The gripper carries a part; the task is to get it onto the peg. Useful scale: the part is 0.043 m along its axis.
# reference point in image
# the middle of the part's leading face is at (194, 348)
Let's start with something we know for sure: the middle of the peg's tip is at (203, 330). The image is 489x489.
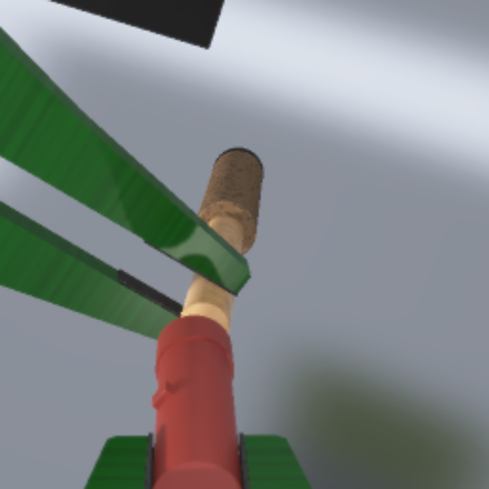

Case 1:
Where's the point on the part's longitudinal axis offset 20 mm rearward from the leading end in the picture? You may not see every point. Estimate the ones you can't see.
(195, 408)

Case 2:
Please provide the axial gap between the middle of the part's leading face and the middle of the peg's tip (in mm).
12.0

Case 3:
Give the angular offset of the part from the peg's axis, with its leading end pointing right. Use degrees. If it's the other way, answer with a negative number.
-7.2

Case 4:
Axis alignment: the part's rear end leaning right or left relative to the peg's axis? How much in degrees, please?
7.2° right

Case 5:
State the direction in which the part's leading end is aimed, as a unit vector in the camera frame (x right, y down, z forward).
[0.06, -0.30, 0.95]

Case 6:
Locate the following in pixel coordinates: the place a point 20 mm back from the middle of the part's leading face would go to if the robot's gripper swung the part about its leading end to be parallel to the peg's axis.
(181, 402)

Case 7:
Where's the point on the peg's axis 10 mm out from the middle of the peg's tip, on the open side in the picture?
(198, 353)

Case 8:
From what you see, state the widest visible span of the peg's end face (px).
32

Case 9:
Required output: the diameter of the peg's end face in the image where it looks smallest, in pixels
28

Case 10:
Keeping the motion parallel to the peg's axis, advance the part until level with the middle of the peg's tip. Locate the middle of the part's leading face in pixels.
(200, 321)

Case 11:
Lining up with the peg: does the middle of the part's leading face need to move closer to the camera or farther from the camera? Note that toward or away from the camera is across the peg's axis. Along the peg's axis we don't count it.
Farther

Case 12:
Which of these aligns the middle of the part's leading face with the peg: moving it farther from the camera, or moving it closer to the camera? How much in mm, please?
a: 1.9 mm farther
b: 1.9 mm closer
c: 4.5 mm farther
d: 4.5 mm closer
a

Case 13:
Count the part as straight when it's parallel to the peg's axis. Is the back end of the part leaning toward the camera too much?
No

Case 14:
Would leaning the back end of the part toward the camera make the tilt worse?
No

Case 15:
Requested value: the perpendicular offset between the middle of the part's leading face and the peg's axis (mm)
2.1
